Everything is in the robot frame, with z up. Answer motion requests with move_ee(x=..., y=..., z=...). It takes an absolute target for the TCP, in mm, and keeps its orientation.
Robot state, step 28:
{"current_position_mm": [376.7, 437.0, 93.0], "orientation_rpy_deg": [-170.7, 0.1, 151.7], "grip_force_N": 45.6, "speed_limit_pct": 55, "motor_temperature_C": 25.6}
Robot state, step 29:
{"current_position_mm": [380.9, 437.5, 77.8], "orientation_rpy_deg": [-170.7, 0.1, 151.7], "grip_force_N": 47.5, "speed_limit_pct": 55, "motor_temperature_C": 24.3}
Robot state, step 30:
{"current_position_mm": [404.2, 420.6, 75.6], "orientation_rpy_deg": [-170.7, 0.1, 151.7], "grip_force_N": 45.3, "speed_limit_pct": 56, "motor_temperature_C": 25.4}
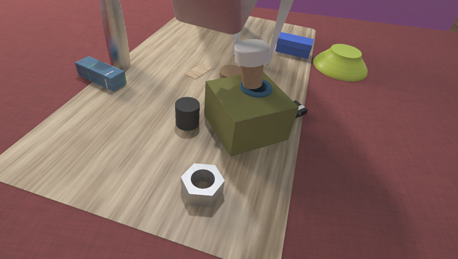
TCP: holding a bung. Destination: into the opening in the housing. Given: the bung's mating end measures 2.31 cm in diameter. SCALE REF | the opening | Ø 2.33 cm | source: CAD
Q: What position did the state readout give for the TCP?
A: [404.2, 420.6, 75.6]

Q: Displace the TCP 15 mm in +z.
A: move_ee(x=404.2, y=420.6, z=90.6)
